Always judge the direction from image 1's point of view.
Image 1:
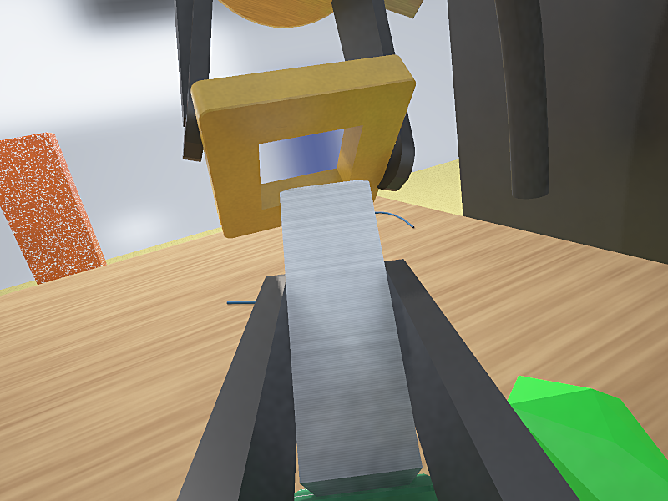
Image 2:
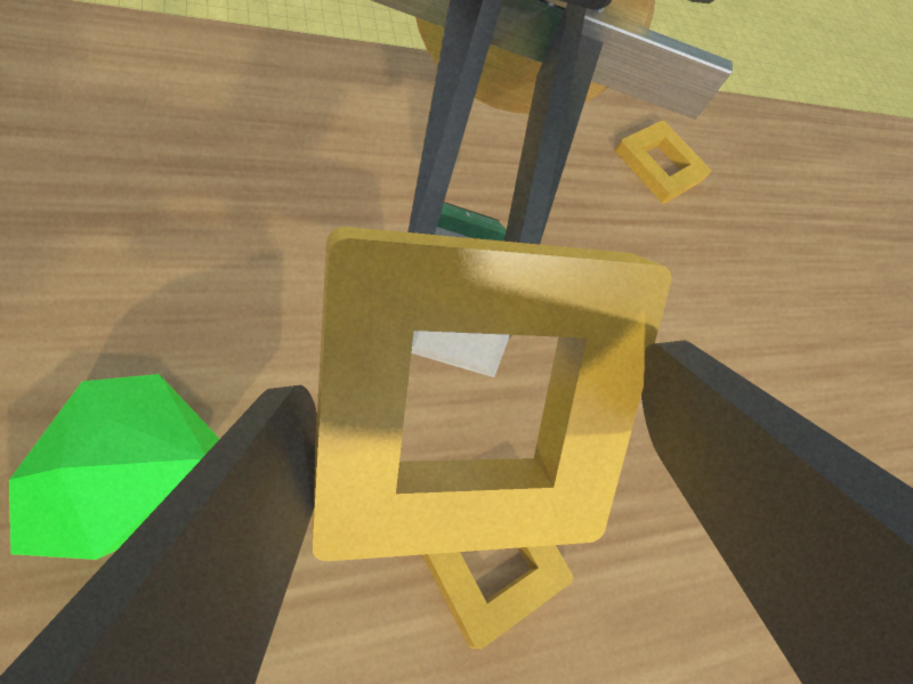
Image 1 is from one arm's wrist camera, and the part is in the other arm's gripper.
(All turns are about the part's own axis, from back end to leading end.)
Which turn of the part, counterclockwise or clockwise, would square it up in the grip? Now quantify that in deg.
clockwise, 14.8°
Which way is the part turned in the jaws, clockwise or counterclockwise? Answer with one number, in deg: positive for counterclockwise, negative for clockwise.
14.8
